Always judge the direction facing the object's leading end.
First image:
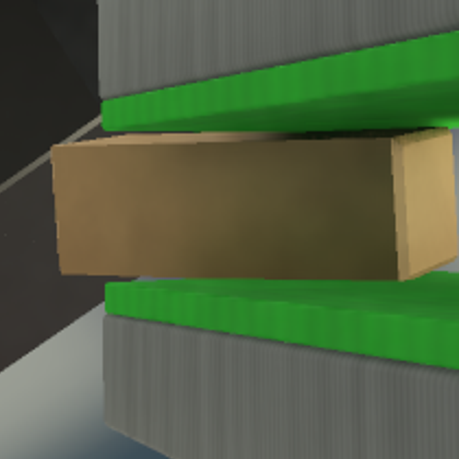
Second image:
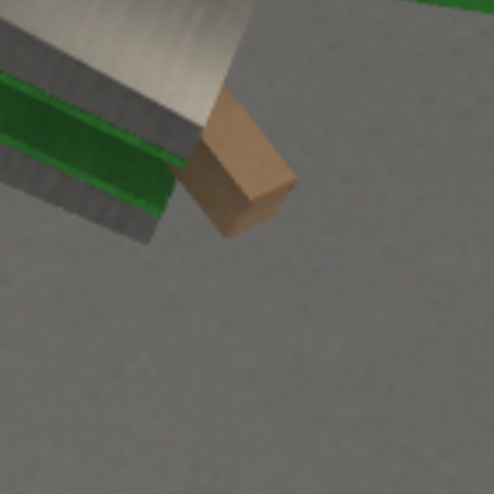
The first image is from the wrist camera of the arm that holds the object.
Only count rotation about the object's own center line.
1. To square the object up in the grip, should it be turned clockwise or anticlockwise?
anticlockwise

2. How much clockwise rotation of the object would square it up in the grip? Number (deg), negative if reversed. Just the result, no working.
-7
